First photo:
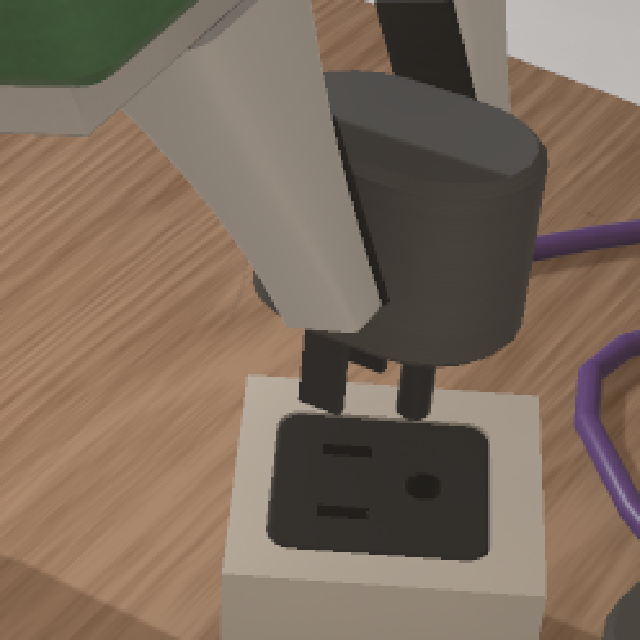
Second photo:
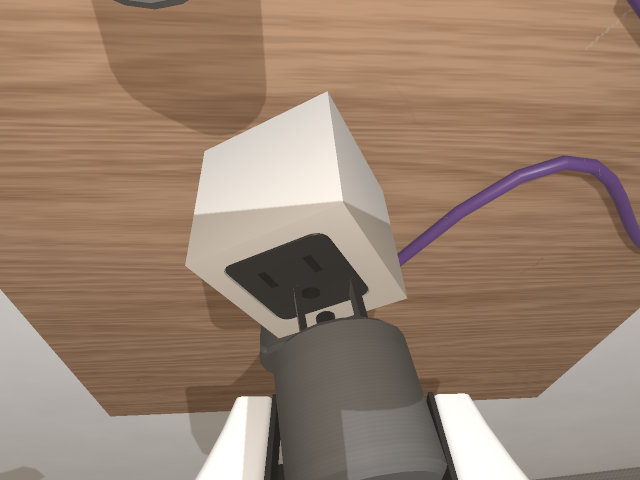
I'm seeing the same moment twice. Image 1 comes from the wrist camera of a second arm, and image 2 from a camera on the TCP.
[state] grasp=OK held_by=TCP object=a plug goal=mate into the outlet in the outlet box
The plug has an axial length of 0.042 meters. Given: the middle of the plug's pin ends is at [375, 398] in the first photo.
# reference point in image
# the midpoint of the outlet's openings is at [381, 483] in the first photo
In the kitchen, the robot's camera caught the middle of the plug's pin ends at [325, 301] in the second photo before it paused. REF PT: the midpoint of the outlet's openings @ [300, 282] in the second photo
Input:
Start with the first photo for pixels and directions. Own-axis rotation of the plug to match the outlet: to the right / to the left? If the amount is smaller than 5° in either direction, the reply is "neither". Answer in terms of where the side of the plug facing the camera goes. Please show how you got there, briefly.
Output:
Across its tip, its midline runs from [324, 379] to [427, 418]
Matched to the outlet, that would run from [316, 393] to [434, 404]
So it's rolled about 27° to the left
Answer: Right
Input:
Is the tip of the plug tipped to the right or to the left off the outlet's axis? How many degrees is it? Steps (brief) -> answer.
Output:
Tip at [375, 398]
30 mm back along its center line: [396, 207]
If it were straight, that would be at [390, 219]
The difference has a component of 5.1 px to the right
At about 7.77 px/mm, that's 5.1 / 7.77 = 0.7 mm
Its rear end leans asin(0.7 / 30) = 1° that way, so its tip points to the left
Answer: Left, 1°
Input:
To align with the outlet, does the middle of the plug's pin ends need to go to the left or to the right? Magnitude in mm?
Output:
Right, 1.9 mm
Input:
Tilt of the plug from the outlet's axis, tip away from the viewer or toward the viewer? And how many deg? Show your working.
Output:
If it were straight, the plug would be seen about 50° from end-on
It's seen about 56° from end-on
Its rear end leans 56 - 50 = 6° away from the viewer, so its tip points toward the viewer
Answer: Toward, 6°
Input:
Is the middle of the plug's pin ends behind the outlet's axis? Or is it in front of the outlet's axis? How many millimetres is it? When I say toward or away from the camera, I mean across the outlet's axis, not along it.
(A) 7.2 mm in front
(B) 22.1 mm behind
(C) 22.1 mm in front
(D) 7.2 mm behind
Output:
D
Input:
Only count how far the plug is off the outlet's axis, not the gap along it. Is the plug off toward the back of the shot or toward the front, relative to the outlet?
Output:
Toward the back
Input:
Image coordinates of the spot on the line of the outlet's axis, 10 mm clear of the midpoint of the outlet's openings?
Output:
[386, 429]
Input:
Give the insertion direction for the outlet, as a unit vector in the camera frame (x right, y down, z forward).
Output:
[-0.07, 0.71, 0.70]
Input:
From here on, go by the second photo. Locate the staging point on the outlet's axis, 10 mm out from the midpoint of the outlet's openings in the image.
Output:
[301, 316]
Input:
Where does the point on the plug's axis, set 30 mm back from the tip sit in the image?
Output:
[352, 432]
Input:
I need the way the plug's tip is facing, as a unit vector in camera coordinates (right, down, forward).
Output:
[-0.17, -0.73, 0.66]
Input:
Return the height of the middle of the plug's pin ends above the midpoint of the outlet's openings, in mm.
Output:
9.2 mm
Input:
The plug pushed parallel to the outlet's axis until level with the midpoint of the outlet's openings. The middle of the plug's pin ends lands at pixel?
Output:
[322, 270]
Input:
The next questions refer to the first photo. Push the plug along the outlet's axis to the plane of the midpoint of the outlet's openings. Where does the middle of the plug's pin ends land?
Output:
[371, 448]
